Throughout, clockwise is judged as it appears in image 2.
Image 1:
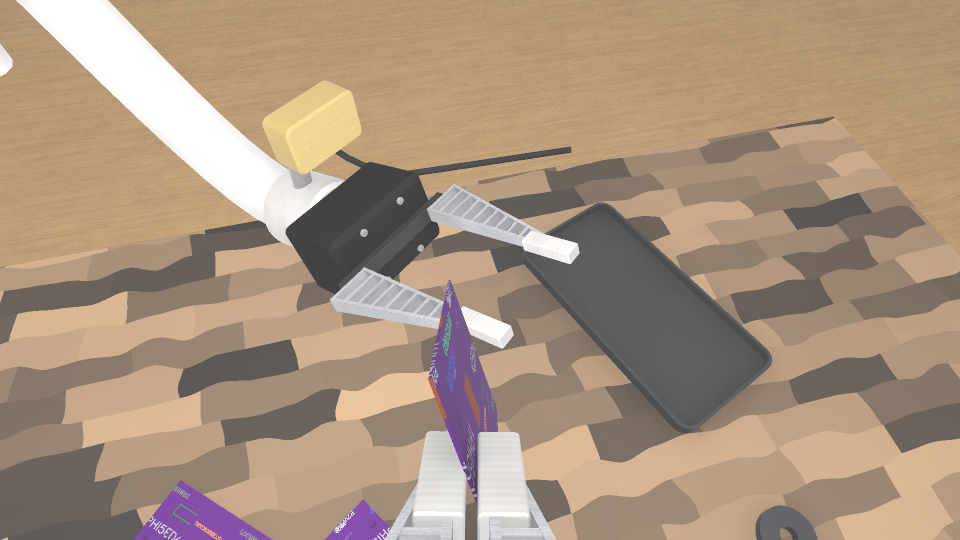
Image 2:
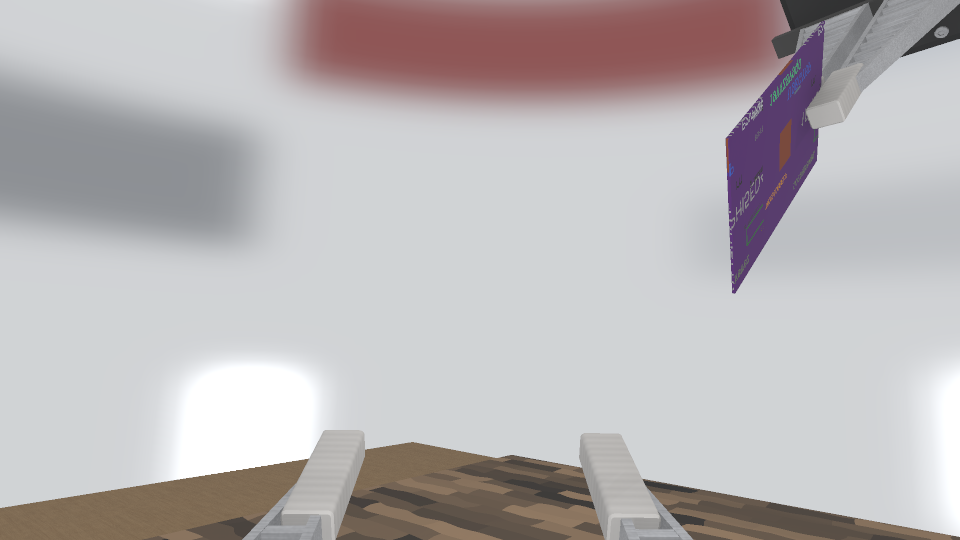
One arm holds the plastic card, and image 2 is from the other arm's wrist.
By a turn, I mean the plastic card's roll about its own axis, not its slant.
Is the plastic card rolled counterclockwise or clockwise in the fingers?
clockwise
